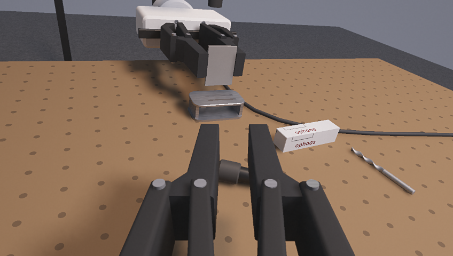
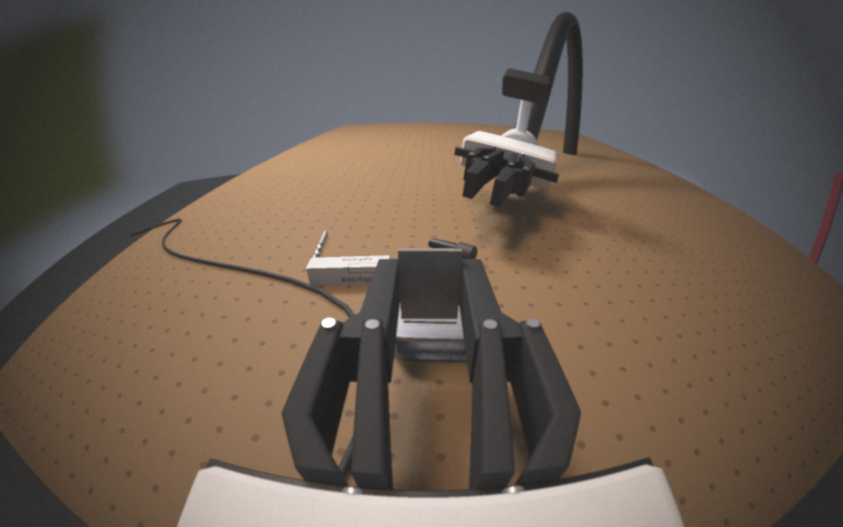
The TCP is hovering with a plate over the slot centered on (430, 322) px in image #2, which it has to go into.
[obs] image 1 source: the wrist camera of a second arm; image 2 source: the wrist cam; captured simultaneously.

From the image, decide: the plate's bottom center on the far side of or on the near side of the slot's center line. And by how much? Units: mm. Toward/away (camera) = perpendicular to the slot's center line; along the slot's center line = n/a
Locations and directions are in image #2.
Near side, 6.7 mm
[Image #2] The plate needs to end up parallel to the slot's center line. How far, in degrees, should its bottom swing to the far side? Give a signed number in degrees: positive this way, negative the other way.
0
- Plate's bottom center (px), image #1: x=218, y=84
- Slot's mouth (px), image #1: x=219, y=95
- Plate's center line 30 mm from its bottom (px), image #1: x=221, y=55
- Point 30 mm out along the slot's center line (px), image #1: x=222, y=67
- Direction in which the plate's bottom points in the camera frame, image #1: [-0.13, 0.84, 0.52]
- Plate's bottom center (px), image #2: x=429, y=318
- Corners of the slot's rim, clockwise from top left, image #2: x=403, y=320, x=456, y=321, x=457, y=324, x=403, y=323
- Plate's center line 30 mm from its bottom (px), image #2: x=429, y=267
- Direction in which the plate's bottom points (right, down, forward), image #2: [0.00, 0.87, 0.50]
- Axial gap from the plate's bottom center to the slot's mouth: 8.5 mm
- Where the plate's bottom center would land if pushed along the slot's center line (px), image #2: x=429, y=330
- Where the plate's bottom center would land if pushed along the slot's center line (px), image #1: x=217, y=92
